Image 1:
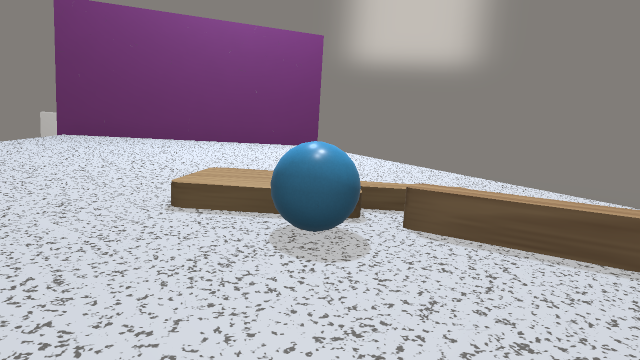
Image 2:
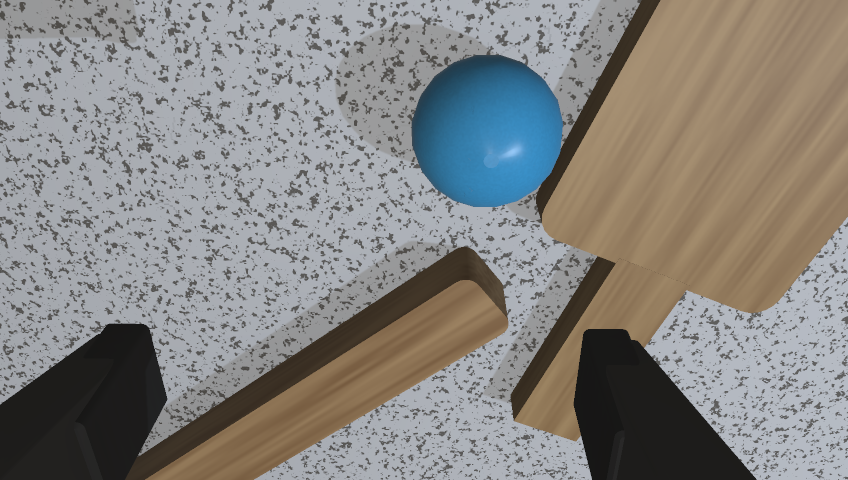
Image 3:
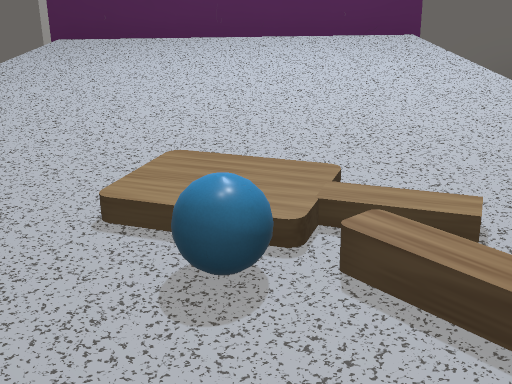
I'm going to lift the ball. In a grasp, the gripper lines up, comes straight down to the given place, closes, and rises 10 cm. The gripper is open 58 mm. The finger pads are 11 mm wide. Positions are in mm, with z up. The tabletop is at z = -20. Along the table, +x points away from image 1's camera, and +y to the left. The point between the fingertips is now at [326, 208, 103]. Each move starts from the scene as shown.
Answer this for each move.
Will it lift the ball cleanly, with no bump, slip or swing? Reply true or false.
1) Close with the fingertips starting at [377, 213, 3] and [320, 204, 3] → true
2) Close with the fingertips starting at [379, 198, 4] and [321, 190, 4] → false
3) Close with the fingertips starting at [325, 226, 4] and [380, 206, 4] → true
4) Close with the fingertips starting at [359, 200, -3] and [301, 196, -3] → false
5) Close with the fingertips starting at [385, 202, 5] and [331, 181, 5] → false
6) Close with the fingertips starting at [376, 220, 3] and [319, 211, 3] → true
